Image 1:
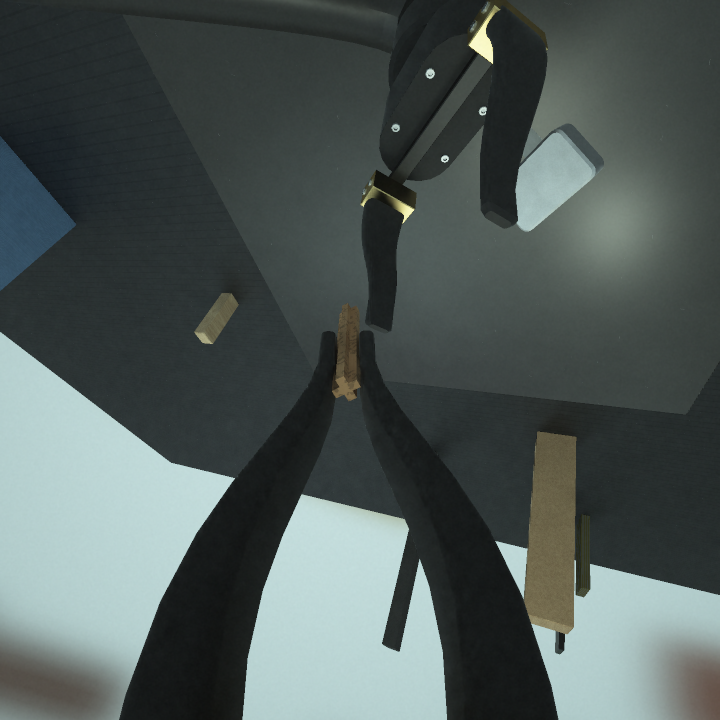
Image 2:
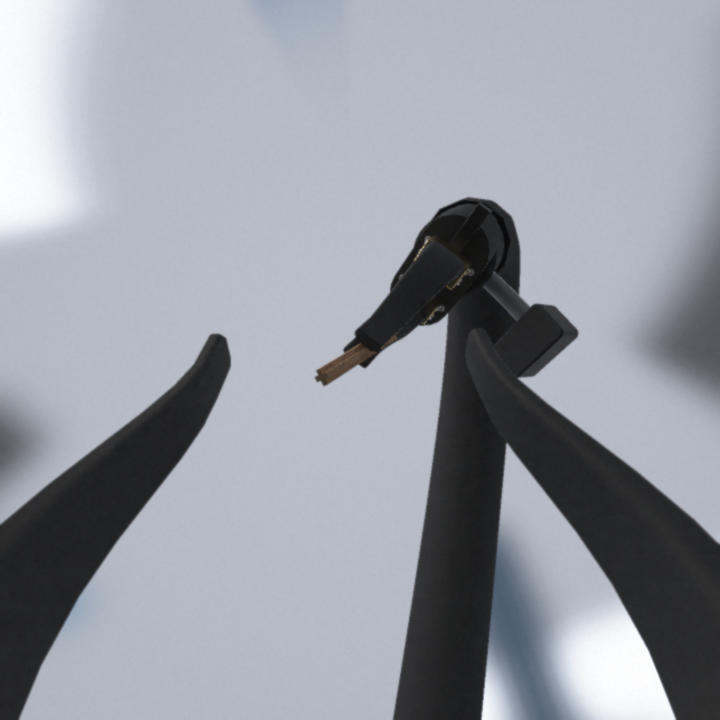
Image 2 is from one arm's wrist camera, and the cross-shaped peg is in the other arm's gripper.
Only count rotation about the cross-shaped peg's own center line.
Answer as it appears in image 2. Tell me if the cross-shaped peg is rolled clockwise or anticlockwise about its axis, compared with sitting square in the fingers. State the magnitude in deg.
27° clockwise
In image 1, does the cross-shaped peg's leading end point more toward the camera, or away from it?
Away
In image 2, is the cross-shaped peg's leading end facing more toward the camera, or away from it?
Toward
